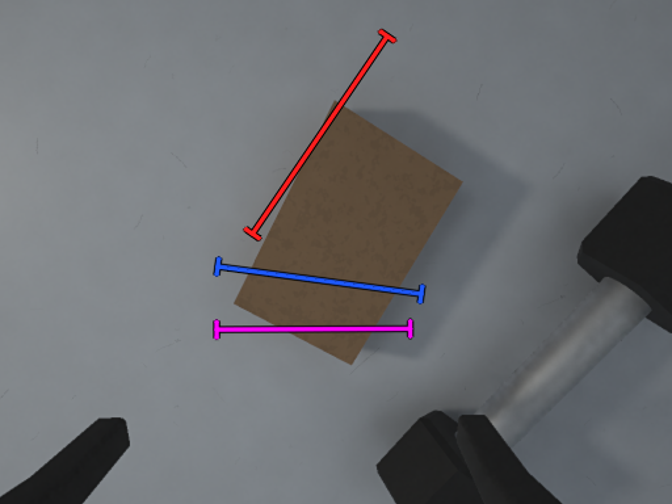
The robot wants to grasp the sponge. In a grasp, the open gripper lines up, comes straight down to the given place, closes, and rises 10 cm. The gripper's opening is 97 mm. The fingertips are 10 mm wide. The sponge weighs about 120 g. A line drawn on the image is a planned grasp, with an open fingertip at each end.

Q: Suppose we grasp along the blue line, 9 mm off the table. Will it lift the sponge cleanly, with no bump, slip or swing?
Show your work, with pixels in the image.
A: Open fingertips: [217, 266] and [421, 294]
Way in: clear.
The fingers overlap it by 17 mm from their tips.
Width at the pads: 67 mm
Once gripped, the pads press on it about 20° from head-on.
Weight: about 120 g
Center of mass: [343, 241], 22 mm horizontally from the middle of where it's gripped
The pads can hold that.
Answer: Yes
